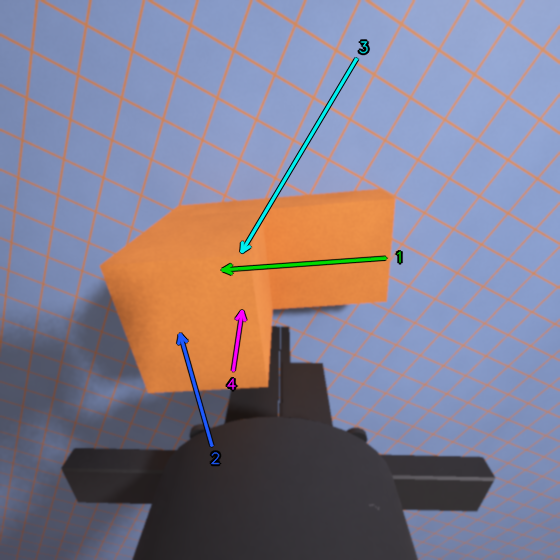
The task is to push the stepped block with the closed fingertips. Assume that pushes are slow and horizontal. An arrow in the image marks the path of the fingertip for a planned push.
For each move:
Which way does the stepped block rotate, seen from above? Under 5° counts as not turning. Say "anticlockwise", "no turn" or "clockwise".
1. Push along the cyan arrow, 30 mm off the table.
anticlockwise
